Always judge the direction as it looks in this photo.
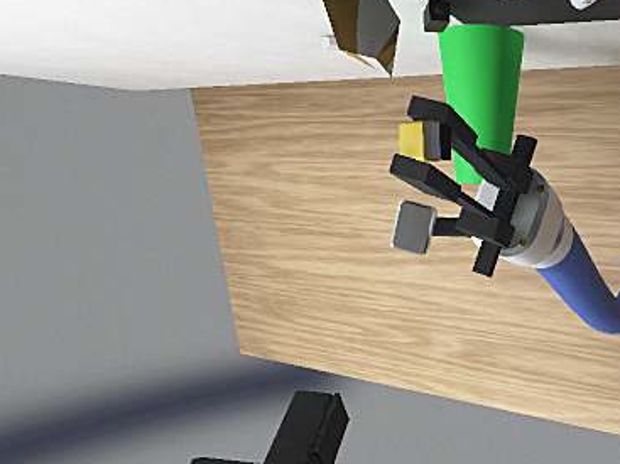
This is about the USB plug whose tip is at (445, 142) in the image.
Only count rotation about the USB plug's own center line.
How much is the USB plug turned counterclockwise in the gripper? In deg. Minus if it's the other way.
22.0
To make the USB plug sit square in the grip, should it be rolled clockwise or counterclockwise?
Clockwise
